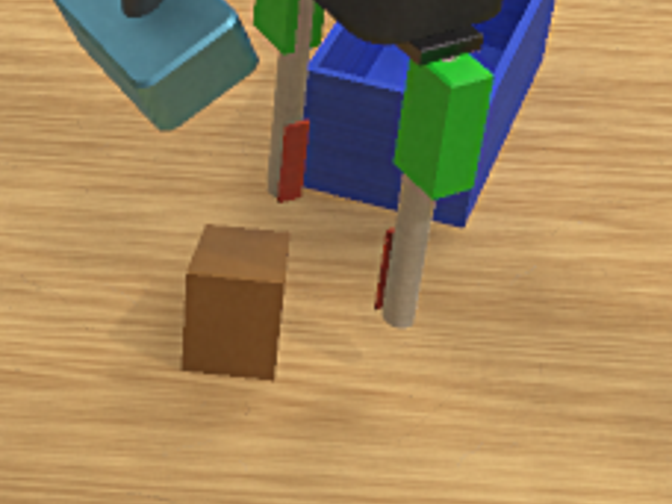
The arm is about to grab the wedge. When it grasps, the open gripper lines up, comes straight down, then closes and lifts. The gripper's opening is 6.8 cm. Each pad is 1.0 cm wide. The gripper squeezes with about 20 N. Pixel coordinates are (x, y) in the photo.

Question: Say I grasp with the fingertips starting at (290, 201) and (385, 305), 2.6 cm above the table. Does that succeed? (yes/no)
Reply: no
